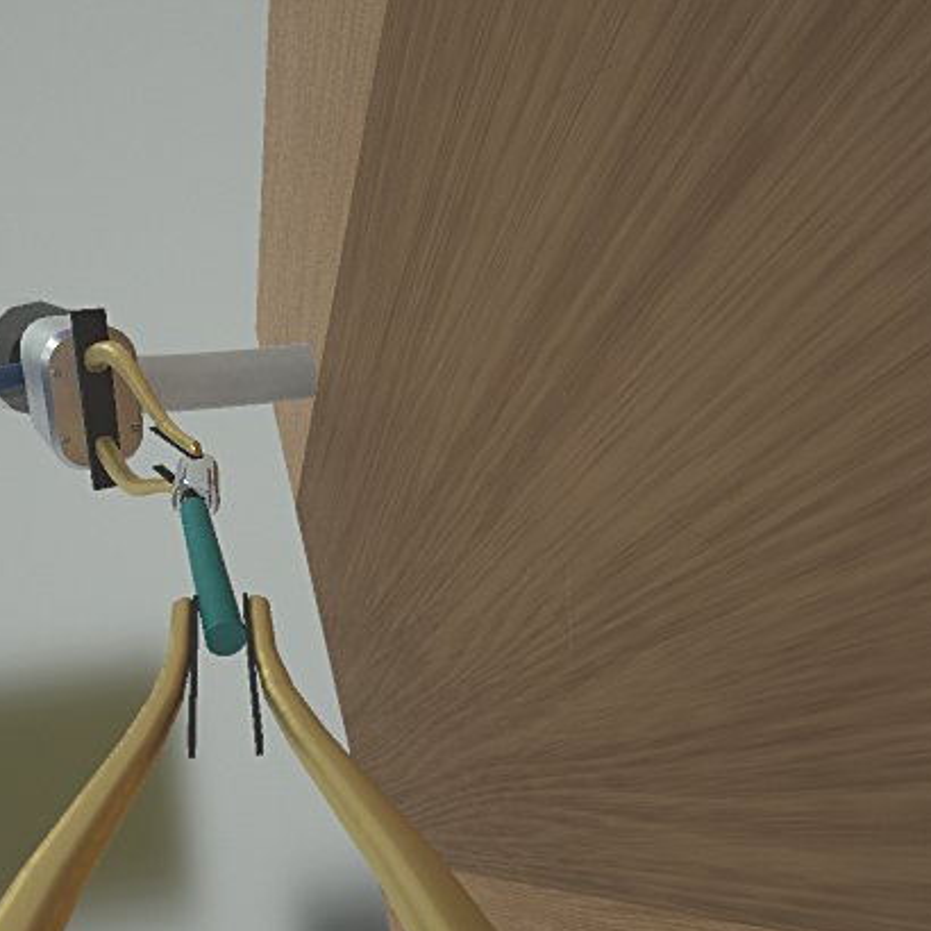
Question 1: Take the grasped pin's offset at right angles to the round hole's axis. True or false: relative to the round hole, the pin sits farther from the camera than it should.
False

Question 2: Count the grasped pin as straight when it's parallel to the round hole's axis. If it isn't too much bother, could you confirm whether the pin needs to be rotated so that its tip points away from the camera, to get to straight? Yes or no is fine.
No

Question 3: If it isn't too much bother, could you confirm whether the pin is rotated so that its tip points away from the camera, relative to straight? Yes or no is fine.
Yes

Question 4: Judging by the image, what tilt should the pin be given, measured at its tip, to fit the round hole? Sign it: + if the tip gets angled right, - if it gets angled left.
7°

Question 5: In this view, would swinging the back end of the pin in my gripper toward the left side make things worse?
No

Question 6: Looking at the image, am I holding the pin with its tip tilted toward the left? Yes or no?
Yes
